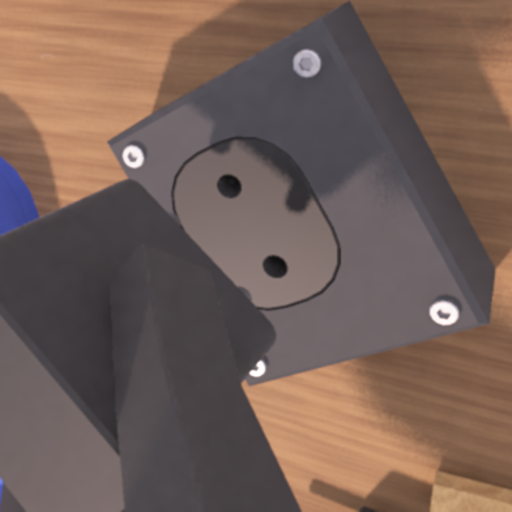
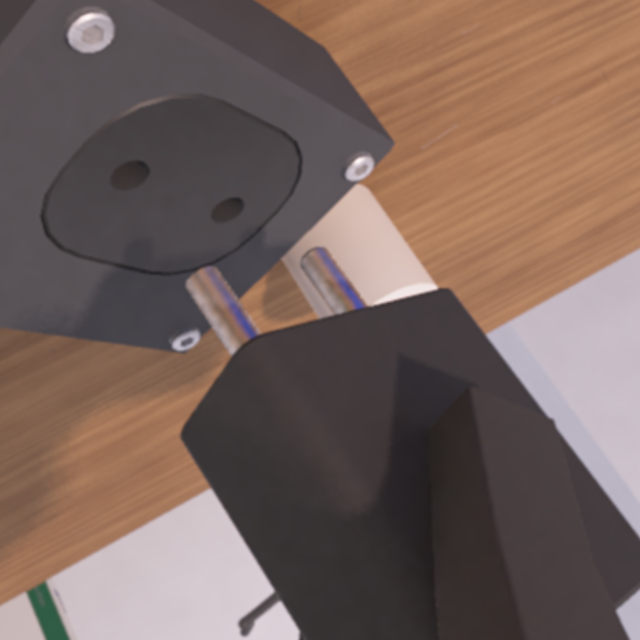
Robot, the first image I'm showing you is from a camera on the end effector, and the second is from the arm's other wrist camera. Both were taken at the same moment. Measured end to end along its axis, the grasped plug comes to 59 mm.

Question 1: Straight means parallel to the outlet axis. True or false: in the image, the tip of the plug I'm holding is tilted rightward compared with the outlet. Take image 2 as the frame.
False
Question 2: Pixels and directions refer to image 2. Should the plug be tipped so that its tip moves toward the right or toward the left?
Its tip should move toward the right.
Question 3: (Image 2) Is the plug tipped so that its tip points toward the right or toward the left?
Its tip points toward the left.
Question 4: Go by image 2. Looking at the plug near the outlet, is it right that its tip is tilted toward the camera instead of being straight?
Yes
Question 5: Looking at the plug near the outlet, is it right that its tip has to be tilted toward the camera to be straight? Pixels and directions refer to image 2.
No
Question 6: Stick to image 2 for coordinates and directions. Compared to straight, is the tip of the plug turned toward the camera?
Yes
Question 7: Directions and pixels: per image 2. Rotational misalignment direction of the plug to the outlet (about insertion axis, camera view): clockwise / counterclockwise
counterclockwise
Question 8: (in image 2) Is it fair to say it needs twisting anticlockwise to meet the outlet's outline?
No
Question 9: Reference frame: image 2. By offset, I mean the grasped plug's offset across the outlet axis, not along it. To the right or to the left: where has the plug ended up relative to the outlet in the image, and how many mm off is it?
To the right, 3.9 mm
